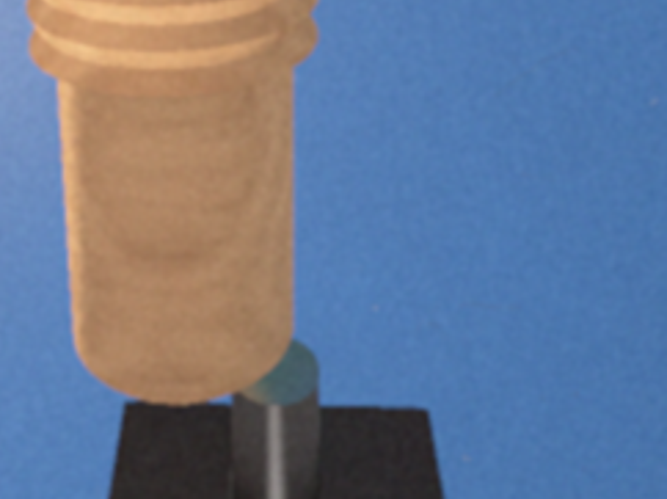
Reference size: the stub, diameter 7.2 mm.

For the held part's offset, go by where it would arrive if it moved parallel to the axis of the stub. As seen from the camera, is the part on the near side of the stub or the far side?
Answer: near
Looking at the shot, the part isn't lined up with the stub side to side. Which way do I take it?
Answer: Right
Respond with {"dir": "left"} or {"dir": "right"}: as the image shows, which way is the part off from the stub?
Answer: {"dir": "left"}
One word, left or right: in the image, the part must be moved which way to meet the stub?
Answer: right
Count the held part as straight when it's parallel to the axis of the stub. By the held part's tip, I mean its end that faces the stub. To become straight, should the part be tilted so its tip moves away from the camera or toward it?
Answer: It should be tilted so its tip moves away from the camera.
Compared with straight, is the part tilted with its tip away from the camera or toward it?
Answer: It's tilted with its tip toward the camera.
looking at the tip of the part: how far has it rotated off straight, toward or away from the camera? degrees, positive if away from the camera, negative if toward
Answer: -3°
